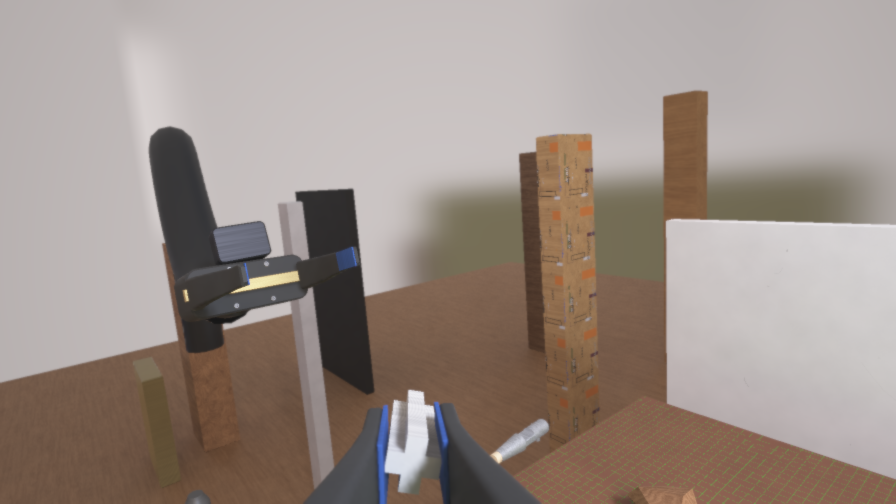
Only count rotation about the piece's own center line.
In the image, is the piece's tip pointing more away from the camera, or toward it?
Away
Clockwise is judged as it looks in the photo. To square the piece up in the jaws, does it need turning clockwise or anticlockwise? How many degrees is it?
Anticlockwise, 12.5°
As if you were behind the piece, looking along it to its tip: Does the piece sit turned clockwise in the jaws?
Yes
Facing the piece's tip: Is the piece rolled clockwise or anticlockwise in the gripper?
Anticlockwise
